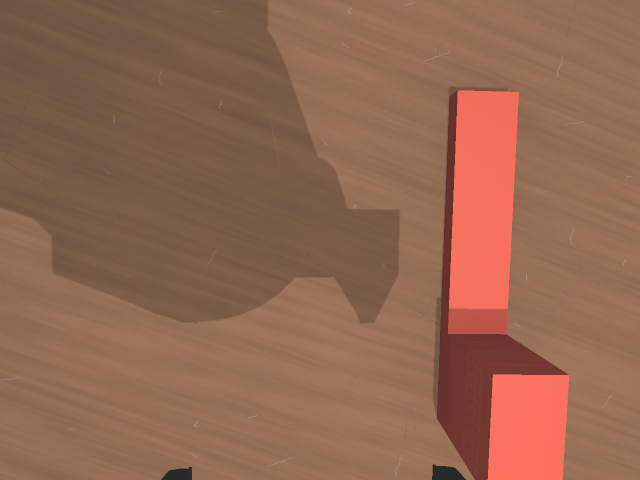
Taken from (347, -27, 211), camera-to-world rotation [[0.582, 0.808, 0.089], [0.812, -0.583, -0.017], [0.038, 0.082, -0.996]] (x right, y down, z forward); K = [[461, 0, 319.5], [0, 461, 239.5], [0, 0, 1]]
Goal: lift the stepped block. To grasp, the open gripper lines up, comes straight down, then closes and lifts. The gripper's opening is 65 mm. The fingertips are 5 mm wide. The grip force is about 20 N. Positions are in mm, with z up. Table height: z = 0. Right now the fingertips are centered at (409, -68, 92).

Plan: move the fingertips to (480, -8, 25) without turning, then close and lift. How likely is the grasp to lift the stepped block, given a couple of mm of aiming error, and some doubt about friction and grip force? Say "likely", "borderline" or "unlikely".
likely
